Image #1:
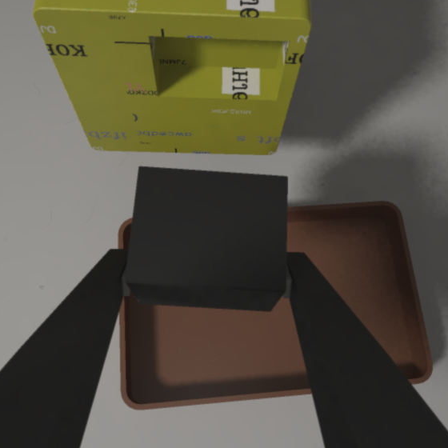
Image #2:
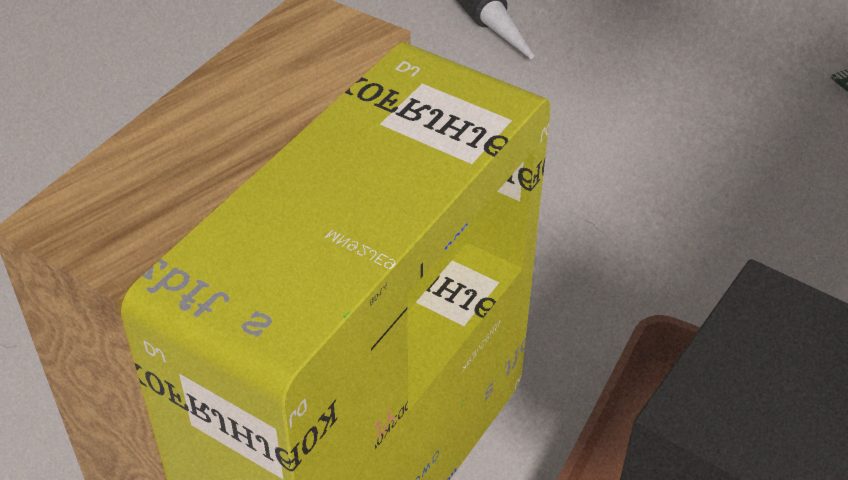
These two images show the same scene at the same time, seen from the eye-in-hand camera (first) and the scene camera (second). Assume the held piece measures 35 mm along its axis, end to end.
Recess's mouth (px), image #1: (218, 71)
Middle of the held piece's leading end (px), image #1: (212, 192)
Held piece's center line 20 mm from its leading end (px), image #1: (208, 251)
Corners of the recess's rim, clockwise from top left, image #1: (148, 36), (290, 41), (276, 100), (157, 96)
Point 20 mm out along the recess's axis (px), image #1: (217, 121)
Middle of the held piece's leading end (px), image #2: (678, 392)
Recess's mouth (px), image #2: (471, 279)
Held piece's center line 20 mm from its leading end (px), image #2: (782, 447)
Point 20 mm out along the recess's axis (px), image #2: (562, 323)
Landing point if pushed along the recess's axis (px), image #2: (468, 291)
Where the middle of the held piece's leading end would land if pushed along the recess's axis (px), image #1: (215, 75)
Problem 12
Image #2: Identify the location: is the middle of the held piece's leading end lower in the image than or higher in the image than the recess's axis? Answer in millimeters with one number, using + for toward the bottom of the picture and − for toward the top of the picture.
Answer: 2
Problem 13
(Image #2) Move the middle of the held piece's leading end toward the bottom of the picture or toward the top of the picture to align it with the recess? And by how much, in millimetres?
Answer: 2 mm up
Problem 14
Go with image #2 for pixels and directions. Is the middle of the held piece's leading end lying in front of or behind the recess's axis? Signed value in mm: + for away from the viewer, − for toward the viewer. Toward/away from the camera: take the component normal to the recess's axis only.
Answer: 1
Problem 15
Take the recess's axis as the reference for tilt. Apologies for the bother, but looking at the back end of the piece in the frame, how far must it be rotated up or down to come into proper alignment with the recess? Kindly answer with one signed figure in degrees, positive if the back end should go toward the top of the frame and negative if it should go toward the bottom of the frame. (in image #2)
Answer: +2°
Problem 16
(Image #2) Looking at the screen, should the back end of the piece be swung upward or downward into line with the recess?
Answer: upward
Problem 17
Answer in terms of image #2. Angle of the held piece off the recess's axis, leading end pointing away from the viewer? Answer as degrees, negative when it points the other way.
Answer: 2
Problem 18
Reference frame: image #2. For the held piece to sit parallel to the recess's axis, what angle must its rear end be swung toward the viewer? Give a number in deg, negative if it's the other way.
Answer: -2
